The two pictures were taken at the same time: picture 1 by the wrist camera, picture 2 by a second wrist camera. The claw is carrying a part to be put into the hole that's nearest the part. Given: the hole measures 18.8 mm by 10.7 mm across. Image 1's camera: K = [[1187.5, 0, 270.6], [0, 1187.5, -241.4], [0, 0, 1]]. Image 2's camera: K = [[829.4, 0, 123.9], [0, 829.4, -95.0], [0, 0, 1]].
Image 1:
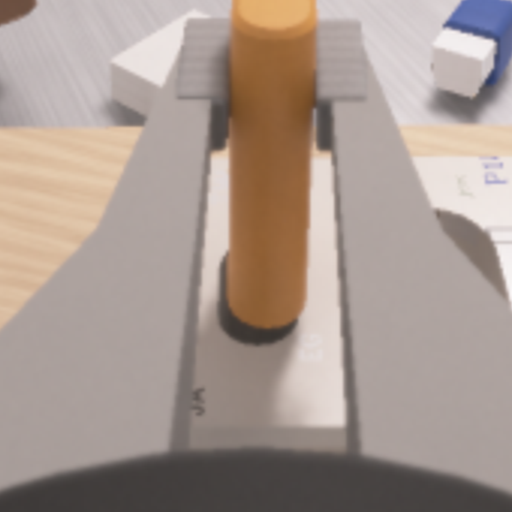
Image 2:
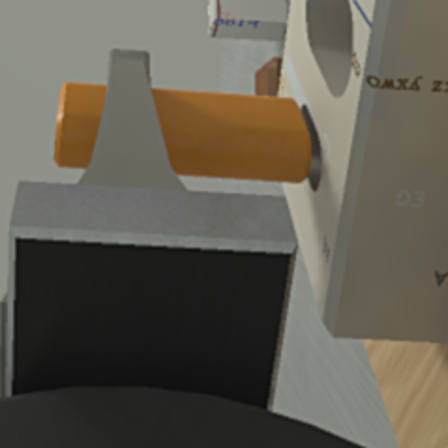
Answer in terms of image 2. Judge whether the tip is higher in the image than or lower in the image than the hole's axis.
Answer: higher

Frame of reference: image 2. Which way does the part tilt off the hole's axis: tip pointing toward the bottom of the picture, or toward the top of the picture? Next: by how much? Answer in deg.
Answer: down, 0.9°

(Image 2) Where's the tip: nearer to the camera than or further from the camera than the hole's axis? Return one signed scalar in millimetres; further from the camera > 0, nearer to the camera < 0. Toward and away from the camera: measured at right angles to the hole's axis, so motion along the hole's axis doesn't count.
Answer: -0.6

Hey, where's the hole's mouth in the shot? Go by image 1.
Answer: (258, 290)

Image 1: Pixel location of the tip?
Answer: (267, 279)

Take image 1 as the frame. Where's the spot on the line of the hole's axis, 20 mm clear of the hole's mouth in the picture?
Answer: (257, 164)

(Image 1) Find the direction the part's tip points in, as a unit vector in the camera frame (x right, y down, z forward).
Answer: [-0.02, 0.94, 0.33]

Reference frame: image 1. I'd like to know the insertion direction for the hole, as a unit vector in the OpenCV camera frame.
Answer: [0.00, 0.95, 0.33]

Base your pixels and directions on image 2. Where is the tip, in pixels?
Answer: (300, 139)

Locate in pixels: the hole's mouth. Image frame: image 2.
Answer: (309, 146)

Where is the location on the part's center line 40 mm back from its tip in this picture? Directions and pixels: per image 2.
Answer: (77, 124)

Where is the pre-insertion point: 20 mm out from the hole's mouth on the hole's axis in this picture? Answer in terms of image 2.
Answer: (197, 140)

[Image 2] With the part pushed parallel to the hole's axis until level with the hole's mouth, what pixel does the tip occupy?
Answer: (309, 140)

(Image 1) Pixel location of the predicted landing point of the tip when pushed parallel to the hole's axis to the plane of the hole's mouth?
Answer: (267, 289)
